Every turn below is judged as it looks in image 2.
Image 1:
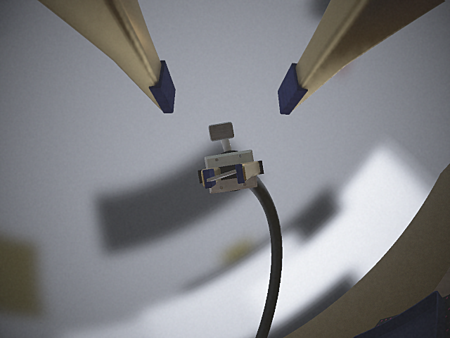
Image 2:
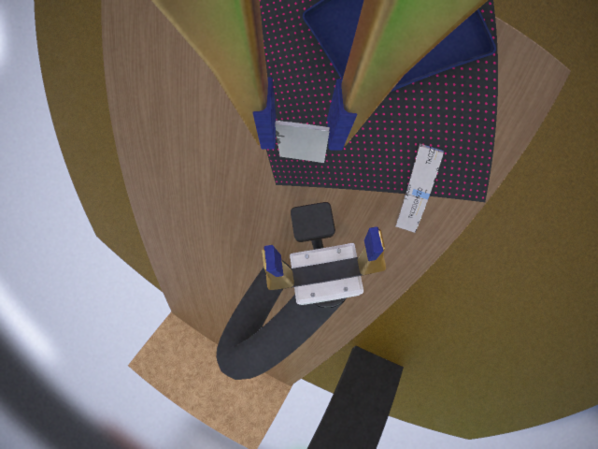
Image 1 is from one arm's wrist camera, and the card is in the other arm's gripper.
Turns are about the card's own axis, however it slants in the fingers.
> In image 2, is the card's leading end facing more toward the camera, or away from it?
Away
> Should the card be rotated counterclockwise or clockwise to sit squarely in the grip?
Counterclockwise
